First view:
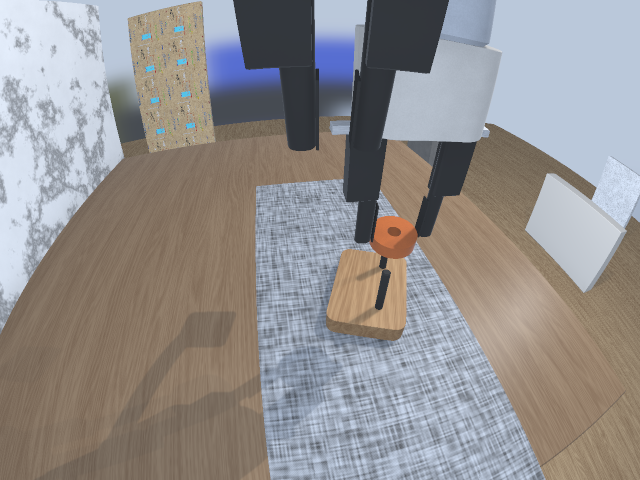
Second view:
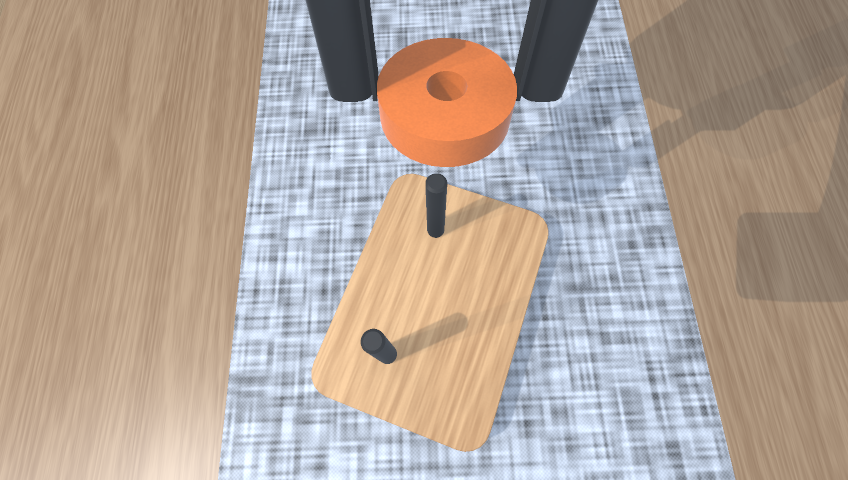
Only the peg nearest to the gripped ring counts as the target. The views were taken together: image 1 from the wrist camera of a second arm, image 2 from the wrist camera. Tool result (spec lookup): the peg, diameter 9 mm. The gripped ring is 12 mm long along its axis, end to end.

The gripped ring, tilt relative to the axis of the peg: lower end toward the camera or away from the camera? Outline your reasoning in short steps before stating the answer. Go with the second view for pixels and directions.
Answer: Lower end at (445, 115)
10 mm back along its center line: (446, 91)
If it were straight, that would be at (445, 94)
The difference has a component of 3.6 px away from the camera
At about 2.8 px/mm, that's 3.6 / 2.8 = 1.3 mm
Its upper end leans asin(1.3 / 10) = 7° that way, so its lower end points toward the camera
Answer: toward
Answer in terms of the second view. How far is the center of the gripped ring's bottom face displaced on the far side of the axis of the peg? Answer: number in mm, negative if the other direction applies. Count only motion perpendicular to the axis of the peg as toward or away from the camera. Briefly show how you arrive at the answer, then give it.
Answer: The second view: lower end at (445, 115), peg at (436, 181)
The first view: lower end at (391, 241), peg at (386, 271)
Let g be the gap along the axis, d the offset away from the second view's camera, and s the offset to the right in the second view
s ≈ 2.5 mm
In the second view it looks 21.1 mm out along the axis: 0.45 g + 0.89 d - 0.01 s = 21.1
In the first view it looks 27.0 mm out along the axis: 0.74 g - 0.62 d - 0.27 s = 27.0
Solving: g = 40.2 mm, d = 3.4 mm
Answer: 3.4
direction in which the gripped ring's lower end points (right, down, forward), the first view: [0.00, 0.70, 0.71]
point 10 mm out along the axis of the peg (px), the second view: (436, 169)
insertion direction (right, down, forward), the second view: [0.02, 0.33, 0.94]
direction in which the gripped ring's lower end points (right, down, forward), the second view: [0.00, 0.45, 0.89]
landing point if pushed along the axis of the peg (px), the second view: (442, 174)
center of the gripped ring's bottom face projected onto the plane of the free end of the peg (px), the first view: (385, 274)
